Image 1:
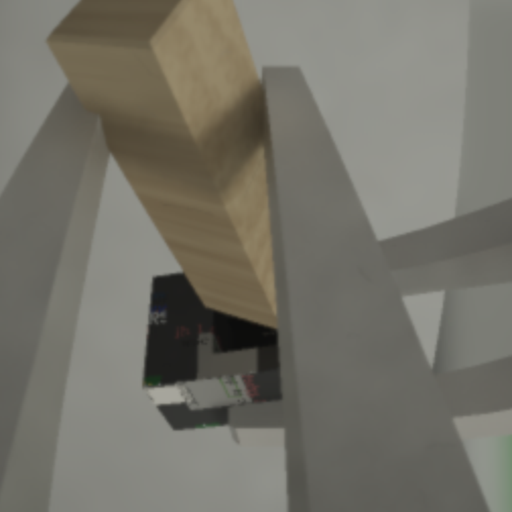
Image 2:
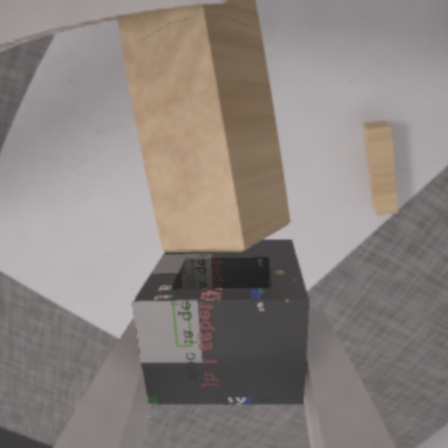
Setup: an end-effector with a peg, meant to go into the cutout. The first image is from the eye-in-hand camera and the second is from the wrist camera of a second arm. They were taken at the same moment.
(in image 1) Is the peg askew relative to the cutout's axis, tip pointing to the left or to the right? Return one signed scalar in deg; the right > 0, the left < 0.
3
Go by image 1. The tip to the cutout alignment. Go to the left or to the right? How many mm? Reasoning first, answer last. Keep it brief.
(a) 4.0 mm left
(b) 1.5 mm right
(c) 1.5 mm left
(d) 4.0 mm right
Tip at (261, 283), cutout at (254, 312)
Gap along the axis ≈ 8.9 mm
Pushed straight in, it lands at (268, 305)
Its miss has a component of 16.1 px to the right
Scale that way ≈ 4.06 px/mm
Offset = 16.1 / 4.06 = 4.0 mm
Answer: a
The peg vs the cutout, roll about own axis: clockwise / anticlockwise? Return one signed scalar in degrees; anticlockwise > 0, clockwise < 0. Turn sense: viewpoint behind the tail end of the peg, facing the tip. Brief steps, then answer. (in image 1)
Across its tip, its midline runs from (245, 316) to (276, 251)
Matched to the cutout, that would run from (264, 317) to (258, 251)
So it's rolled about 29° clockwise
Answer: -29
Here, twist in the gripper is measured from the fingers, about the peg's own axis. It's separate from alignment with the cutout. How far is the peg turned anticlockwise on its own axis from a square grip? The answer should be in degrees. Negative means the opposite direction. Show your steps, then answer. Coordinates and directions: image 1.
Across its tip, its midline runs from (245, 316) to (276, 251)
Square in the fingers, that would run from (262, 318) to (259, 251)
So it's rolled about 27° clockwise
Answer: -27
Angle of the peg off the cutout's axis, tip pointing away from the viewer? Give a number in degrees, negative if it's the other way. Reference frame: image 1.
8
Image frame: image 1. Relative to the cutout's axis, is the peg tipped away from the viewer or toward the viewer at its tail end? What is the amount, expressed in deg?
toward, 8°
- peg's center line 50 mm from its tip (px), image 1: (197, 143)
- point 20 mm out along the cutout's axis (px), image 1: (235, 261)
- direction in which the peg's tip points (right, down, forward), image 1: [0.29, 0.70, 0.66]
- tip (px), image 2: (228, 238)
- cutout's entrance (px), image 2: (223, 271)
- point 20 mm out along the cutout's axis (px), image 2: (220, 184)
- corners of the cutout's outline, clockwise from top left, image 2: (185, 258), (269, 257), (271, 288), (170, 289)
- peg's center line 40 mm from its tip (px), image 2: (195, 53)
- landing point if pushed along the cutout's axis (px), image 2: (229, 277)
